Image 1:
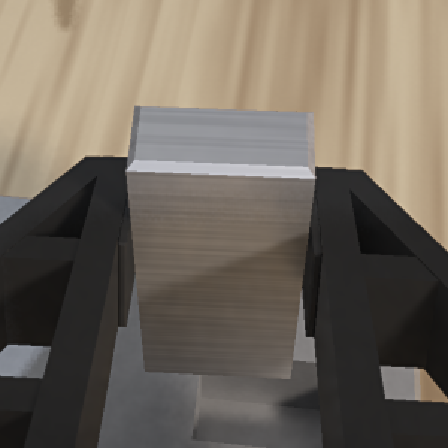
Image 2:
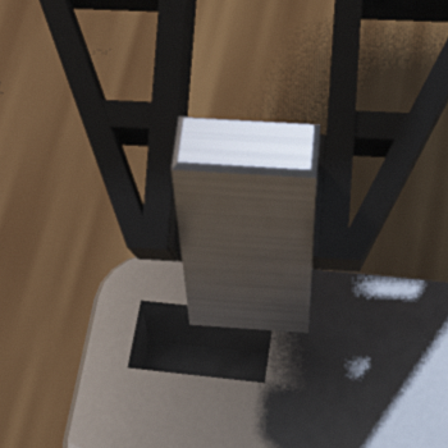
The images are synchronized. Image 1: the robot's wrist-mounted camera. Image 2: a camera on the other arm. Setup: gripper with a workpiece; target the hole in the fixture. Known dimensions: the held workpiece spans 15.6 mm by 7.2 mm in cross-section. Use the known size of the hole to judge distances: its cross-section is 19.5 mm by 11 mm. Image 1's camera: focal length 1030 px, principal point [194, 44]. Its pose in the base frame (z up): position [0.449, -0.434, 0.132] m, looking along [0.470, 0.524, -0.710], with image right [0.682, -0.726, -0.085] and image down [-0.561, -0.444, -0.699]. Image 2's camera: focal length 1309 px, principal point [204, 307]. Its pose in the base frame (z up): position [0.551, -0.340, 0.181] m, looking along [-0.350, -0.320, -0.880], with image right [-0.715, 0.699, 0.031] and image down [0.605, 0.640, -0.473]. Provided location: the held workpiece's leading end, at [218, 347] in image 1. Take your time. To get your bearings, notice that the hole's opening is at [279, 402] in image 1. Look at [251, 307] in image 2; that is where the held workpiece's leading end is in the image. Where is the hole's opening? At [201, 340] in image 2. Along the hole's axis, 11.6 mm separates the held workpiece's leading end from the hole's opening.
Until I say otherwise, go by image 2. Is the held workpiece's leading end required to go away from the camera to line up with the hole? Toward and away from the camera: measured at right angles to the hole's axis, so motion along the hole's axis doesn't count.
yes
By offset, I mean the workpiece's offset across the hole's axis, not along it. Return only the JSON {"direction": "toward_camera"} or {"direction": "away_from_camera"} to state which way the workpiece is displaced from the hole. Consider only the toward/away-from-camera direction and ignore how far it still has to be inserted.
{"direction": "toward_camera"}
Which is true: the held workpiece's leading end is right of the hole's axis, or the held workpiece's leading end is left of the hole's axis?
right
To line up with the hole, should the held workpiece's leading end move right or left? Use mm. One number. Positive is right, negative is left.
-7.2
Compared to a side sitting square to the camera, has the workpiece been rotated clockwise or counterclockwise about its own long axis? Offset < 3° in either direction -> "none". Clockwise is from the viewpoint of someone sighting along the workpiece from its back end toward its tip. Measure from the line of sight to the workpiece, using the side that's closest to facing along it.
clockwise
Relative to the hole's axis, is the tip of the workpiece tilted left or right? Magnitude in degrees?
left, 1°
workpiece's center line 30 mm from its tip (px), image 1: [221, 184]
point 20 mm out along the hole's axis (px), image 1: [291, 316]
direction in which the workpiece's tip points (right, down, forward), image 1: [0.01, 0.70, 0.72]
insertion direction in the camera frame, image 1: [0.00, 0.69, 0.72]
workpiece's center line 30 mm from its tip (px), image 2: [247, 179]
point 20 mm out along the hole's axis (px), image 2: [192, 268]
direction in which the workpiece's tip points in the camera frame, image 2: [0.04, 0.48, 0.87]
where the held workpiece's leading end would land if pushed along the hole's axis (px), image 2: [253, 347]
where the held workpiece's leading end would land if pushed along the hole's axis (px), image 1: [216, 395]
